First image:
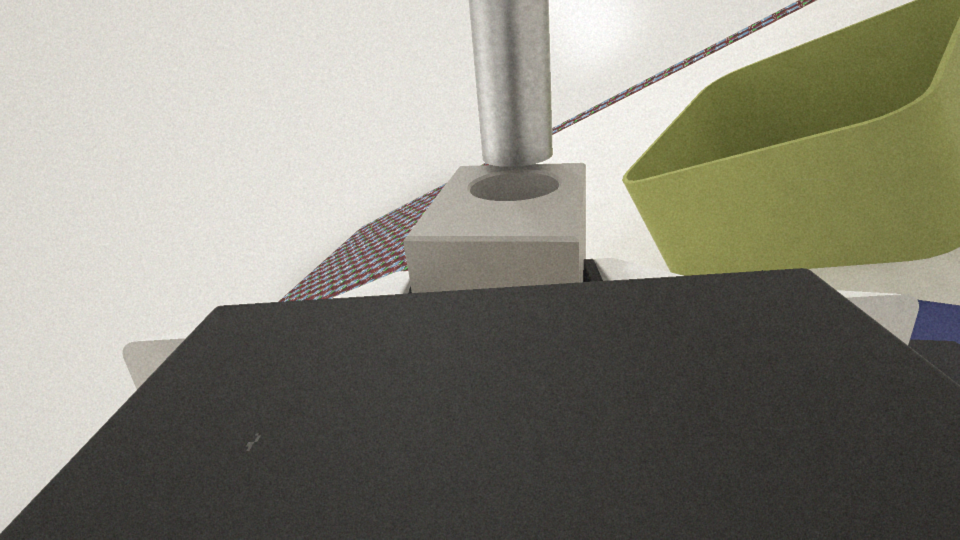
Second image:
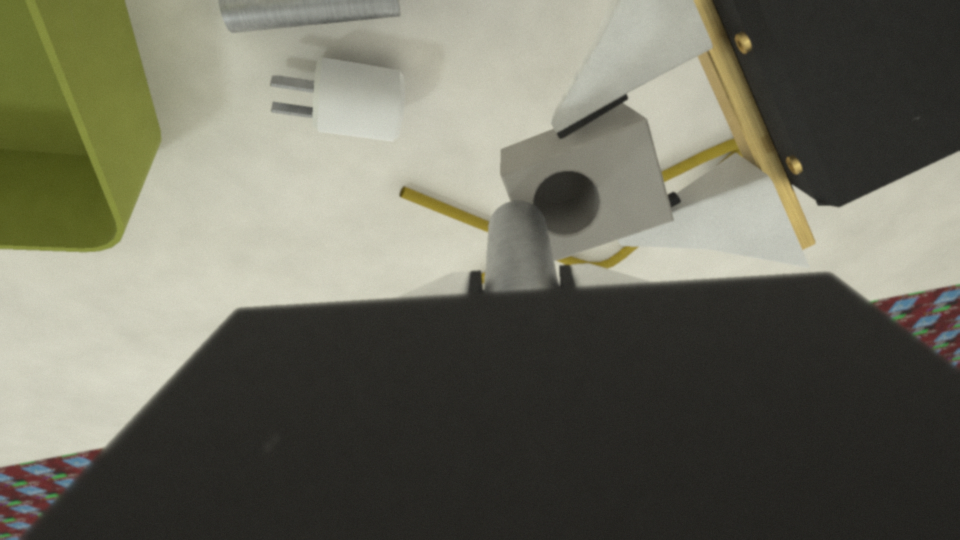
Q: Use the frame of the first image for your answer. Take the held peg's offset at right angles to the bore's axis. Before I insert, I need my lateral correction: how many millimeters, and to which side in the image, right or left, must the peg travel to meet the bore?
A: 1 mm, left
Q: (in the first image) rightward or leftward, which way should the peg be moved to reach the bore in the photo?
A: leftward
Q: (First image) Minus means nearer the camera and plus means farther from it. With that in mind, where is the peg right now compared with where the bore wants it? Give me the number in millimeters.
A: +15 mm
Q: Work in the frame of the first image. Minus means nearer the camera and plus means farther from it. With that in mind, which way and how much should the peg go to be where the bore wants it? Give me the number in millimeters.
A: -15 mm
